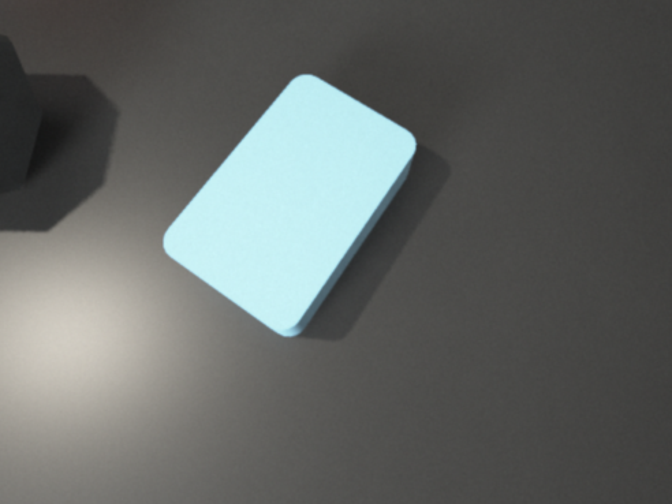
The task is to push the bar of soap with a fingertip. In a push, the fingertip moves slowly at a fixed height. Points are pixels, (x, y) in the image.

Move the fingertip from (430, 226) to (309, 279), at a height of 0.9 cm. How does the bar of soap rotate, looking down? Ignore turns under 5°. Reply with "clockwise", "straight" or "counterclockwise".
clockwise
